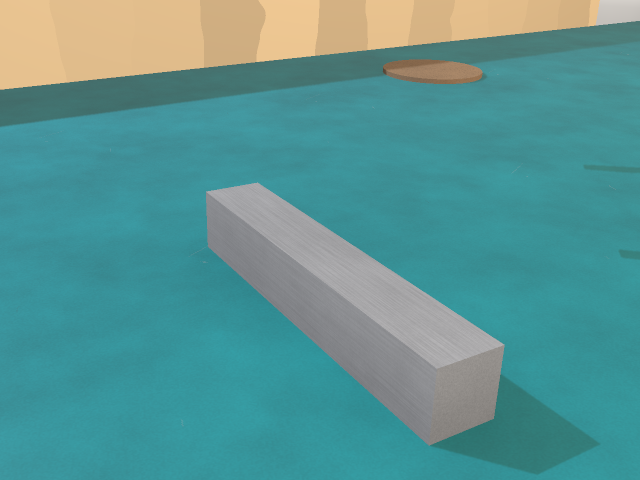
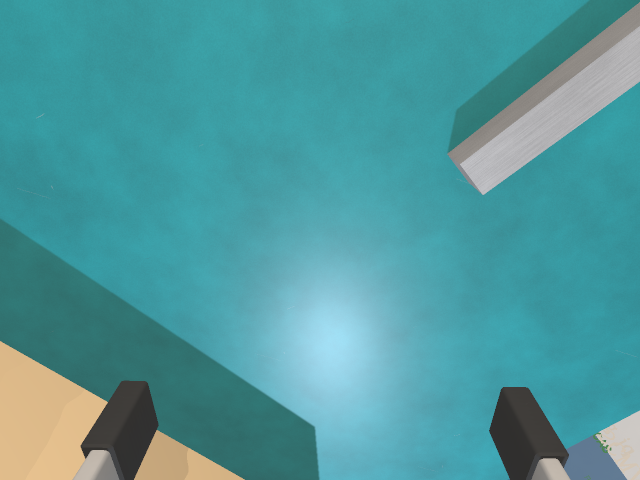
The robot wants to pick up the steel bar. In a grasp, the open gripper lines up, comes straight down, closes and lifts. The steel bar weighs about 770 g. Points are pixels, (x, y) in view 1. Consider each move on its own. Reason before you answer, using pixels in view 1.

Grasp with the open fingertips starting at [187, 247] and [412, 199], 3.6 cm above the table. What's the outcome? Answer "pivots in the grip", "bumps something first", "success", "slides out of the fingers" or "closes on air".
Way in: clear.
Between the pads: nothing. They close 1.0 cm short of it.
Answer: closes on air

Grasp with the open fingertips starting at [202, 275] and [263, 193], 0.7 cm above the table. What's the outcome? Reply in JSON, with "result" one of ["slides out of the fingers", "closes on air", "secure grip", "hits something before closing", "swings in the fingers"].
Way in: clear.
The fingers overlap it by 1.9 cm from their tips.
They meet a corner or a slope.
That's too steep for friction to hold.
Answer: {"result": "slides out of the fingers"}
